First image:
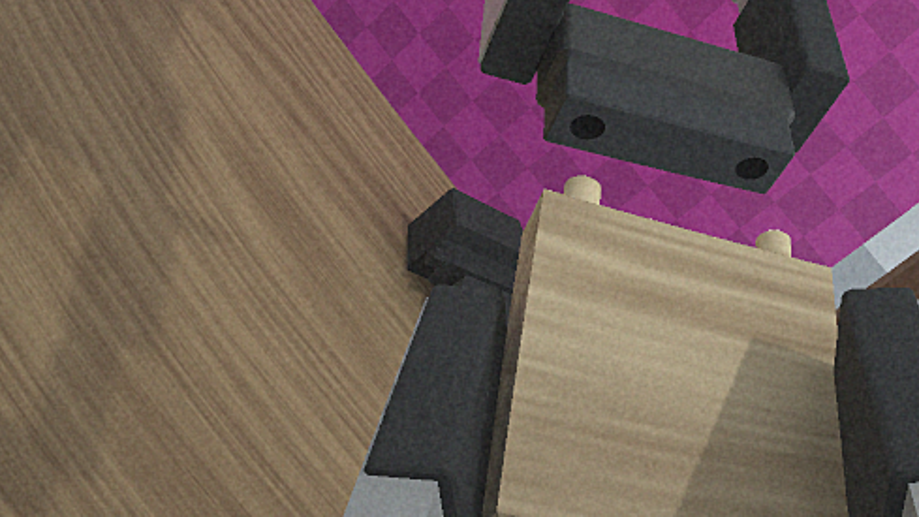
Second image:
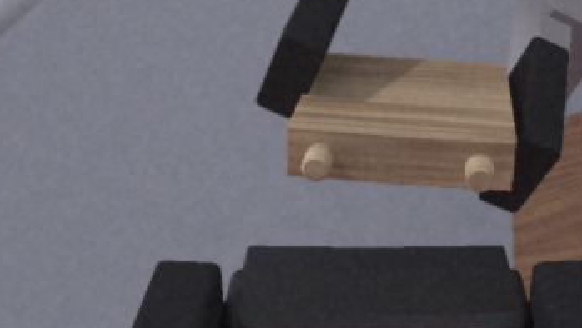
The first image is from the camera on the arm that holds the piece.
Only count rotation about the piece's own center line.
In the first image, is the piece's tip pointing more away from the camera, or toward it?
away
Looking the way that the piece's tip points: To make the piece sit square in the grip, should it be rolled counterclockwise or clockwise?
counterclockwise
